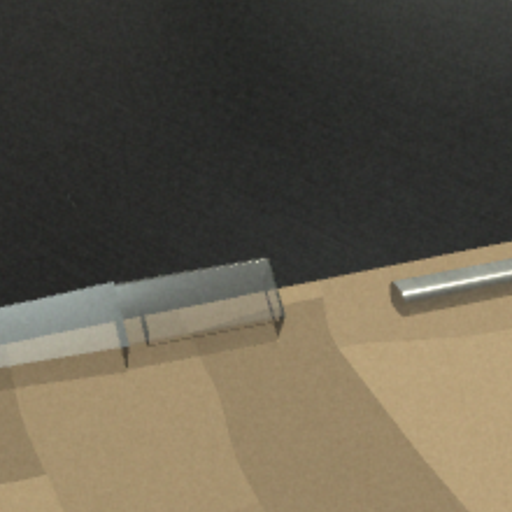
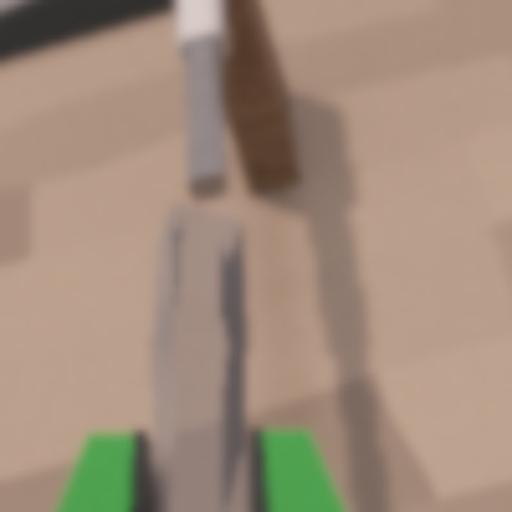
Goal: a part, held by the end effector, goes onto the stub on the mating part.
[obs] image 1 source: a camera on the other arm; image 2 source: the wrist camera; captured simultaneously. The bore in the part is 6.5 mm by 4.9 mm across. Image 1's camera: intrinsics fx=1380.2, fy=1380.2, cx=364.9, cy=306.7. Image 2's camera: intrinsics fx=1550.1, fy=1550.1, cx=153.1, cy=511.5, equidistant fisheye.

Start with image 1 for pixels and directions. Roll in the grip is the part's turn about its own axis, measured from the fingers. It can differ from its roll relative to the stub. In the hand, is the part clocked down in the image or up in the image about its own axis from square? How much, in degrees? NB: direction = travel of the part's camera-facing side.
20 degrees down
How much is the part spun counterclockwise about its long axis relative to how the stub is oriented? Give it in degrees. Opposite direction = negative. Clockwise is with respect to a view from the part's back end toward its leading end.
-36
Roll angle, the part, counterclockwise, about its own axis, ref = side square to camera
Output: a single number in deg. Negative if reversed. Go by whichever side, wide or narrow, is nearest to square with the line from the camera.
24
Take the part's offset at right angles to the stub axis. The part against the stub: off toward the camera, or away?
toward the camera
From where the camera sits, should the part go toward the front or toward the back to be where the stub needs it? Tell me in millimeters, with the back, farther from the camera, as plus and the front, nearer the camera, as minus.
+1.5 mm
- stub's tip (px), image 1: (397, 299)
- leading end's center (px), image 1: (273, 299)
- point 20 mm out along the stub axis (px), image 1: (273, 323)
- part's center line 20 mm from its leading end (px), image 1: (140, 323)
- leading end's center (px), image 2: (199, 234)
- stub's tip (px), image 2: (208, 187)
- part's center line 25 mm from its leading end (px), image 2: (199, 337)
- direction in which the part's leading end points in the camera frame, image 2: [0.02, -0.67, 0.74]
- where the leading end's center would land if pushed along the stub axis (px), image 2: (197, 167)
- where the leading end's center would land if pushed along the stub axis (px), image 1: (396, 275)
